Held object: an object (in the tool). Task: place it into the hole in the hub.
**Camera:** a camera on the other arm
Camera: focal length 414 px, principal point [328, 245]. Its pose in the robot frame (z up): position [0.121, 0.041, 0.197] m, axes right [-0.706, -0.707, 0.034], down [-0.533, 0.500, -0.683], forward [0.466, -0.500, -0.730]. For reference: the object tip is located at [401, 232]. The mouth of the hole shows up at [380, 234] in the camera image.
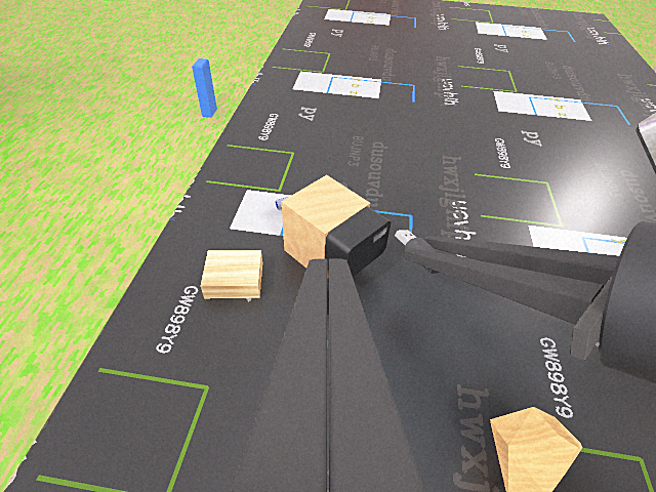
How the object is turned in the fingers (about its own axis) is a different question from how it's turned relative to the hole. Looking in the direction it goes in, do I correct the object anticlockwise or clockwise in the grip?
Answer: anticlockwise
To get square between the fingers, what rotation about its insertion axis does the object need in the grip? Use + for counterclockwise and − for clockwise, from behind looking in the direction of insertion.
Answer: 14°
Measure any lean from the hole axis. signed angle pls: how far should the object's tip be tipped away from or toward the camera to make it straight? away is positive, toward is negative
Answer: -7°
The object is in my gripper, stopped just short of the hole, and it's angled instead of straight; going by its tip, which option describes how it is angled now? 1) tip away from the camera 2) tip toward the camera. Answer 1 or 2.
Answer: 1
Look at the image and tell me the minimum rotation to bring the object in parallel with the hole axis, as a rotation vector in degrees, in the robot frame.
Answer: [0, 0, 10]
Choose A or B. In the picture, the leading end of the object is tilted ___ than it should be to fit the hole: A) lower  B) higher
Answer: B
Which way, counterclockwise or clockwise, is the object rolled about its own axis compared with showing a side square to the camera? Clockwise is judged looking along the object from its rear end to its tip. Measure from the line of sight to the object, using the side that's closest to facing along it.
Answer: counterclockwise
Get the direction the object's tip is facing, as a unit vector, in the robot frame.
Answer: [0.98, -0.18, 0.00]
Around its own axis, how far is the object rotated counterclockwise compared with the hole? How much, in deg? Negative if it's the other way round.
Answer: -25
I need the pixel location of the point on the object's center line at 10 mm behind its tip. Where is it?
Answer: [411, 241]
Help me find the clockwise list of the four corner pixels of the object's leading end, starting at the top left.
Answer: [397, 230], [407, 229], [404, 234], [394, 235]
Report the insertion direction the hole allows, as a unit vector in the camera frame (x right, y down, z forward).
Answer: [-0.71, -0.53, 0.47]
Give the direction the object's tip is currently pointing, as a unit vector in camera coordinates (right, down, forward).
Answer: [-0.57, -0.62, 0.55]
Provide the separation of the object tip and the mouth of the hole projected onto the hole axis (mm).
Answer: 12
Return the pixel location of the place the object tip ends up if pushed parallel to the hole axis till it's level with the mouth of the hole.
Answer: [387, 223]
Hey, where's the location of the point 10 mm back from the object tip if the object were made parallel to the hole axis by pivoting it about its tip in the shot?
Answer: [412, 240]
